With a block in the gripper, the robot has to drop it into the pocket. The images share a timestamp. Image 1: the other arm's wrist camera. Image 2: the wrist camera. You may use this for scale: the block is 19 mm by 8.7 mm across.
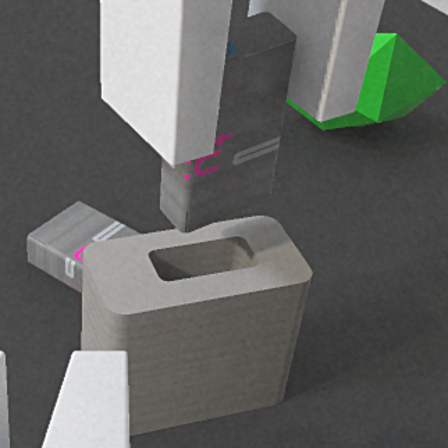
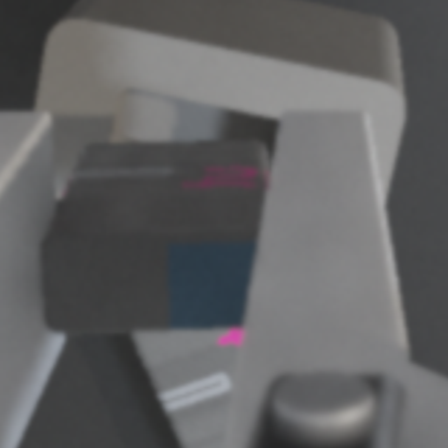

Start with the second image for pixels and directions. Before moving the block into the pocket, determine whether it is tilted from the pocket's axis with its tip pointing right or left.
Left
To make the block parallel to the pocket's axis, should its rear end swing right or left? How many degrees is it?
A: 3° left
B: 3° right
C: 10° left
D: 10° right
A
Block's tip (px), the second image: (174, 181)
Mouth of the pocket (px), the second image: (199, 143)
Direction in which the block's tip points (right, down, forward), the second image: [-0.05, -0.18, 0.98]
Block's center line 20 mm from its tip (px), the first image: (225, 111)
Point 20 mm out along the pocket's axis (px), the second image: (178, 204)
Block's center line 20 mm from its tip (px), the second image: (167, 235)
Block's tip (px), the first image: (215, 203)
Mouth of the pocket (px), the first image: (203, 258)
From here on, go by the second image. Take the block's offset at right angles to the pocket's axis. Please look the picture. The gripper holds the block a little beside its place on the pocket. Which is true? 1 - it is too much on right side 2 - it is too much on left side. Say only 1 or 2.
2
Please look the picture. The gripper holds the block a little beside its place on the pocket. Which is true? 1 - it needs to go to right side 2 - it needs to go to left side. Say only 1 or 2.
1
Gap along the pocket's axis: 12 mm
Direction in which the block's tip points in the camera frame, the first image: [-0.01, 0.64, 0.77]
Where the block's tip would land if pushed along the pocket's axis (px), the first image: (208, 254)
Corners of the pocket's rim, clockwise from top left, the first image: (145, 251), (242, 235), (262, 265), (161, 282)
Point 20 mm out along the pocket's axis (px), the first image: (215, 167)
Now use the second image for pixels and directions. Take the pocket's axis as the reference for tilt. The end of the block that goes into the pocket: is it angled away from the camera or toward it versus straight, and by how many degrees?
Away from the camera, 6°
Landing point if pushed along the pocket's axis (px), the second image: (187, 147)
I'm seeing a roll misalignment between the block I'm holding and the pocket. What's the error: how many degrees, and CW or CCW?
13° CCW
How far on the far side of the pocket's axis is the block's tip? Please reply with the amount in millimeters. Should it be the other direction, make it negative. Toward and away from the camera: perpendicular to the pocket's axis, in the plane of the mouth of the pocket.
1
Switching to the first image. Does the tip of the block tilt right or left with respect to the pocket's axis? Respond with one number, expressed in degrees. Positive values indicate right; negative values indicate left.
1
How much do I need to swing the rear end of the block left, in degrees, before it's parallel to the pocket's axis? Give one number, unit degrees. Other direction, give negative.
-1
